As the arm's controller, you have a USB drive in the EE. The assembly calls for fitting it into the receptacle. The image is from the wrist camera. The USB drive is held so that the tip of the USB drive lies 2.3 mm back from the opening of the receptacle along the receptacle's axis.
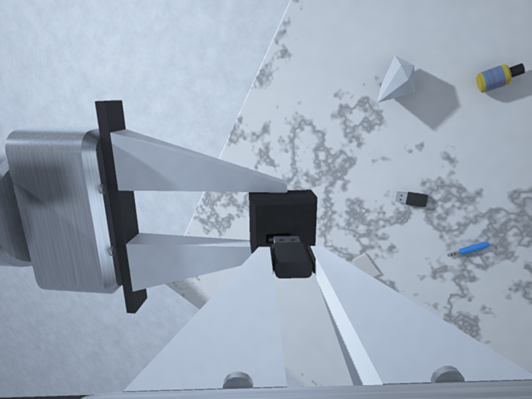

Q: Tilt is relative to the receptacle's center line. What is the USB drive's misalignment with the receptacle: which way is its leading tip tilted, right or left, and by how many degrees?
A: Right, 2 degrees

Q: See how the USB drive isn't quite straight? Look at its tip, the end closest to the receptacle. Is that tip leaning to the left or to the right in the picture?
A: Right

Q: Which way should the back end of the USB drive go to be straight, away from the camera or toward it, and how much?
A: Away from the camera, 6 degrees.

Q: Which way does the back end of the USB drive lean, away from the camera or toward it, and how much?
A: Toward the camera, 6 degrees.

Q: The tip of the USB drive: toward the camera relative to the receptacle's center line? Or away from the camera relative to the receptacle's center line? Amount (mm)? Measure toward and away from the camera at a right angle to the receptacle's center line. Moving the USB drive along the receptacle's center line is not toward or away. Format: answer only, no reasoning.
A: 1.3 mm away

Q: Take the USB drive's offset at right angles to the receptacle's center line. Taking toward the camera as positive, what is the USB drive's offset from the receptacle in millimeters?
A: -1.3 mm

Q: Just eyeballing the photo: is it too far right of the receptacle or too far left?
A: It's too far right.
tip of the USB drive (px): (286, 240)
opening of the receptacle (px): (278, 238)
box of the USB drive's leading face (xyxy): [273, 235, 298, 245]
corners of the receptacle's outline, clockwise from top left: (265, 234), (291, 232), (291, 242), (265, 243)
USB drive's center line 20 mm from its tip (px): (290, 256)
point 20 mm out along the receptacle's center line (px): (285, 257)
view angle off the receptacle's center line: 25 degrees
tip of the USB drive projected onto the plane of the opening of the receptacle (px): (285, 238)
